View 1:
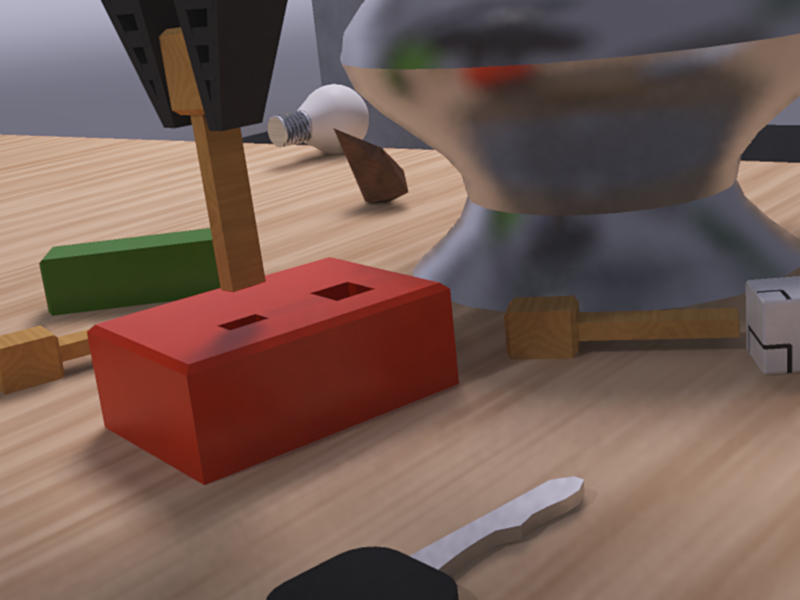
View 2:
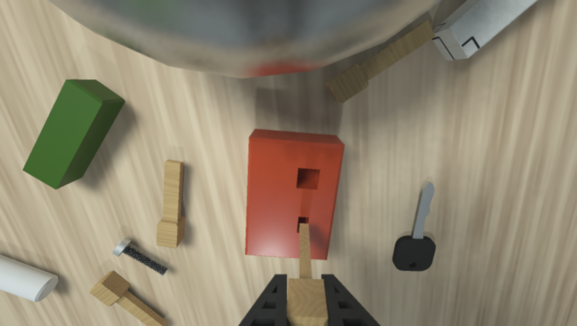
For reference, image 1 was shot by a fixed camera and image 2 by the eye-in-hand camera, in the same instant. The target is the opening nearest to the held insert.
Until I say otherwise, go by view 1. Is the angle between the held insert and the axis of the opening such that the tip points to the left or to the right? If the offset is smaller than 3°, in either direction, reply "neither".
neither
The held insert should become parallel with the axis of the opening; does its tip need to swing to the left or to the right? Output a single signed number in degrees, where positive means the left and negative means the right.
1
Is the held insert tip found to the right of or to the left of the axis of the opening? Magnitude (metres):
0.001 m right
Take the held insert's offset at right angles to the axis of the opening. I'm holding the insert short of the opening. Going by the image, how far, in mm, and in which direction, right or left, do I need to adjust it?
1 mm, left
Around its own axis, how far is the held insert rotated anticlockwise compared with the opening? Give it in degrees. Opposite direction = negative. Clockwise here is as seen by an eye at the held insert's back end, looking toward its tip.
5
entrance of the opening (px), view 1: (243, 322)
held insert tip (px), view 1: (243, 286)
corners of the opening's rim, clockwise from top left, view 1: (216, 325), (255, 313), (269, 318), (229, 330)
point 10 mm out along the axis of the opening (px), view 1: (235, 268)
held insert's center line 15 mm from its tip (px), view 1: (229, 203)
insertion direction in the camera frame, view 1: [0.10, 0.95, 0.28]
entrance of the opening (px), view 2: (302, 225)
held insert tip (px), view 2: (303, 230)
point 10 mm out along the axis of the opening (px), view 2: (304, 238)
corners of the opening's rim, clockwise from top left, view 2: (298, 216), (309, 217), (307, 233), (296, 232)
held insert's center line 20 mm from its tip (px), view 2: (304, 263)
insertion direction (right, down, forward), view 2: [0.00, -0.31, 0.95]
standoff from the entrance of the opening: 0.006 m
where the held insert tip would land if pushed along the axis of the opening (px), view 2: (303, 222)
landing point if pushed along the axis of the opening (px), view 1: (248, 320)
